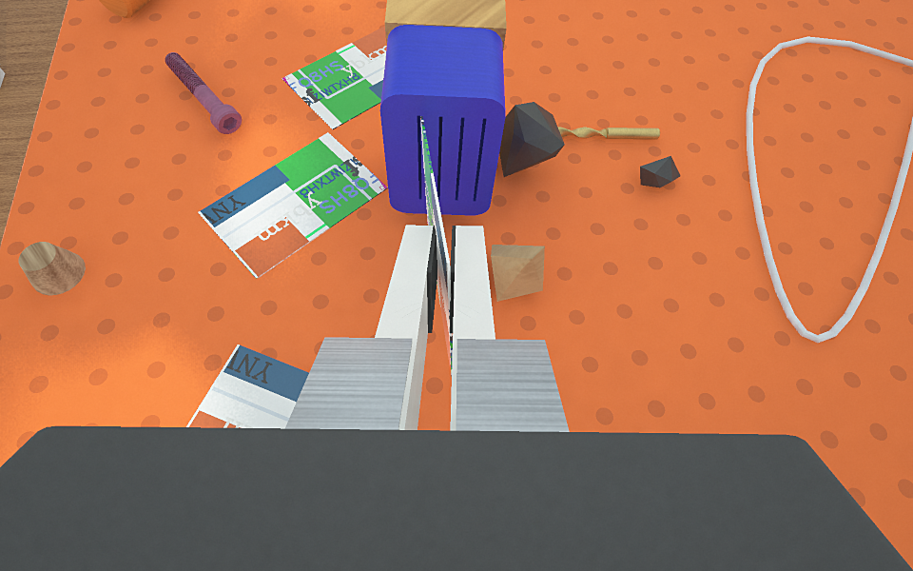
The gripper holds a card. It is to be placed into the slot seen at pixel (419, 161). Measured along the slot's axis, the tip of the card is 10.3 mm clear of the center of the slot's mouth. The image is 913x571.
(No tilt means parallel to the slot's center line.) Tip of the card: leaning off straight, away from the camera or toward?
Away
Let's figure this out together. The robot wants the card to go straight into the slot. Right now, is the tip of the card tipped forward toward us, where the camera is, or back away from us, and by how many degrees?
Back away from us, 18 degrees.
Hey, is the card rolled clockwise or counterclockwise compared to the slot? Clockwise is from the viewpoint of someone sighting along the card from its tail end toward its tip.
Counterclockwise
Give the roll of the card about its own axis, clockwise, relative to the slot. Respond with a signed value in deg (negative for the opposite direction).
-3
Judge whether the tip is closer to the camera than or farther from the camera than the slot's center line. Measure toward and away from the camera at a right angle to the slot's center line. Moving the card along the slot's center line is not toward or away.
Closer
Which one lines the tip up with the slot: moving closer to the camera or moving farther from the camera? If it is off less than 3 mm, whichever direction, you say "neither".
Farther
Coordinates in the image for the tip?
(425, 174)
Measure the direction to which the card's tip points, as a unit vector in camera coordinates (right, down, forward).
[-0.13, -0.70, 0.70]
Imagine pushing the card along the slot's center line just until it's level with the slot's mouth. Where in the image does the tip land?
(426, 156)
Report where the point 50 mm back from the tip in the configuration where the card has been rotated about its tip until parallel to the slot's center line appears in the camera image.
(420, 277)
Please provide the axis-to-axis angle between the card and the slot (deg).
19 degrees
